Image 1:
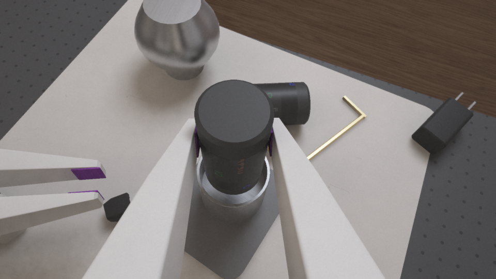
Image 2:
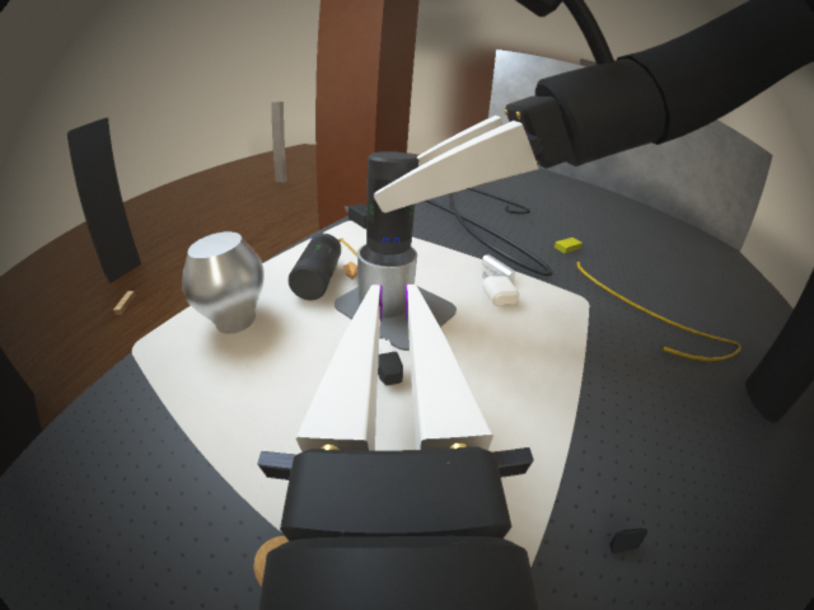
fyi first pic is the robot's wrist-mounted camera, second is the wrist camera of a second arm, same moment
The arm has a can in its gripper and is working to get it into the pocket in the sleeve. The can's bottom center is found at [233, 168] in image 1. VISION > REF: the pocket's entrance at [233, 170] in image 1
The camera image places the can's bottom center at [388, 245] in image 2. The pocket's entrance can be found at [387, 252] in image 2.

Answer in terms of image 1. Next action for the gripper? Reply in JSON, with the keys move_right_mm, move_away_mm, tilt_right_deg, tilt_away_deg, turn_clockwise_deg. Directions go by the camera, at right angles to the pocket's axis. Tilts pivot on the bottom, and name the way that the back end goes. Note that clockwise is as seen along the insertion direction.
{"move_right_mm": 0.0, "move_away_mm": 0.8, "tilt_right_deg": 0, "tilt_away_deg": 0, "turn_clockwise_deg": 0}
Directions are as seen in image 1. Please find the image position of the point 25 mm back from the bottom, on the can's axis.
[233, 152]
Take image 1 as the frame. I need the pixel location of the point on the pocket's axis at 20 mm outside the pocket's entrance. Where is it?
[233, 158]
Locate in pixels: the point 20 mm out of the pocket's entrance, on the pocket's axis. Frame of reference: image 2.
[388, 229]
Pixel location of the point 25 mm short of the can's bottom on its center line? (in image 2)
[390, 215]
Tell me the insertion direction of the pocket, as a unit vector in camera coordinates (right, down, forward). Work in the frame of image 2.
[-0.07, 0.80, 0.60]
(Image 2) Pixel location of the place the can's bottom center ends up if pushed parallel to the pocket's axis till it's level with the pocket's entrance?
[388, 252]
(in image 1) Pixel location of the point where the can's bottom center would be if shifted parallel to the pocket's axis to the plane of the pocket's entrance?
[233, 171]
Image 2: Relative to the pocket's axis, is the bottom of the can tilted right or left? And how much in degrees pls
0°
